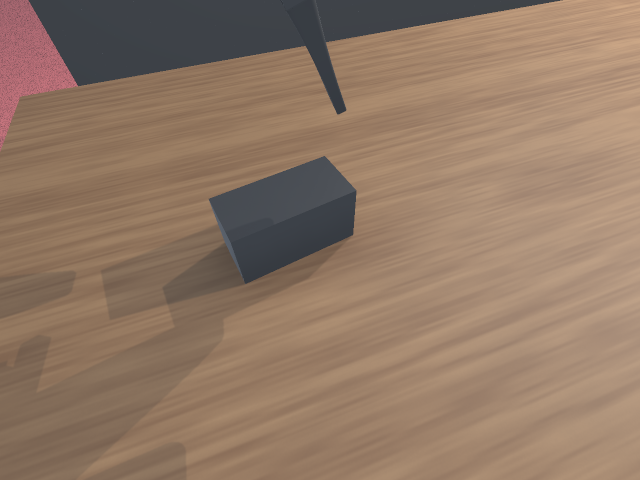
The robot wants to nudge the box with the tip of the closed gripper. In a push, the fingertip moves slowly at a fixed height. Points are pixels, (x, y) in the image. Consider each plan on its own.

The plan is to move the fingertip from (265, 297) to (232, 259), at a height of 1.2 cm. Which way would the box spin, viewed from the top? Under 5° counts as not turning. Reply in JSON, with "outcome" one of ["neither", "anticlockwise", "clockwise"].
{"outcome": "clockwise"}

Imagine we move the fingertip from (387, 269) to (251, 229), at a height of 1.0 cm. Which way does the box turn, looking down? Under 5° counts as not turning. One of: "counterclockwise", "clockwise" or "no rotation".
clockwise

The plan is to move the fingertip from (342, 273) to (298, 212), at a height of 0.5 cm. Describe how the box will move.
It slides, and turns counterclockwise by about 55° (seen from above).

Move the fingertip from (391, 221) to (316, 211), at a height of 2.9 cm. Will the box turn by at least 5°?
Yes.

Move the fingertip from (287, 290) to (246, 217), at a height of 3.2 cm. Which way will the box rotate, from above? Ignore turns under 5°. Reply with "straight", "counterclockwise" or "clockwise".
clockwise
